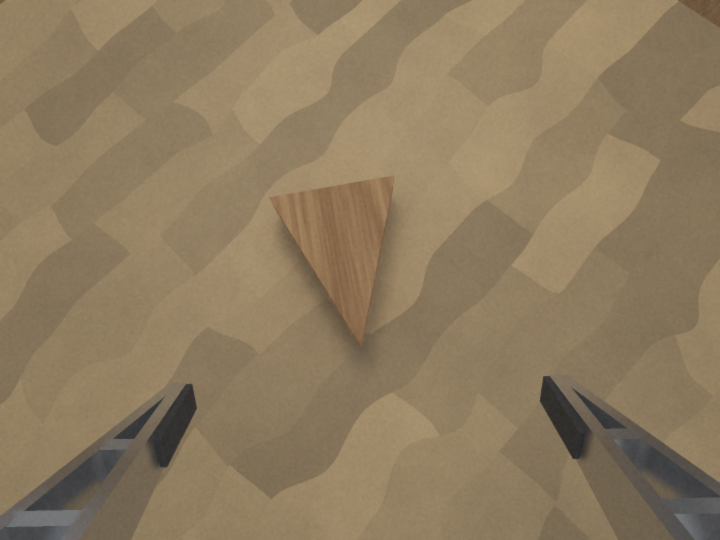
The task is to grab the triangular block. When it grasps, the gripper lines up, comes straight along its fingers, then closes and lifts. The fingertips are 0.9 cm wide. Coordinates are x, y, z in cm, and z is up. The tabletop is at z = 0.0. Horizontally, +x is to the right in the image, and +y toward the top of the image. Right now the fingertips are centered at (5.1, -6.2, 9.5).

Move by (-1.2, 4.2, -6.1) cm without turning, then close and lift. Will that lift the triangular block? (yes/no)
no

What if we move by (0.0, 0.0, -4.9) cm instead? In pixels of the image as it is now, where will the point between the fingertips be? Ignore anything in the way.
(366, 387)

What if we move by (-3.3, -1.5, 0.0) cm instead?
(249, 445)

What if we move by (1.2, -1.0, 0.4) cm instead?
(411, 428)

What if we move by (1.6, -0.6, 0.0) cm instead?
(424, 412)

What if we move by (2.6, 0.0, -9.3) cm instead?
(420, 384)

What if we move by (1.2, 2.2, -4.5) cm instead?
(397, 329)

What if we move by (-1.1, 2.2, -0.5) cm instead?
(332, 318)
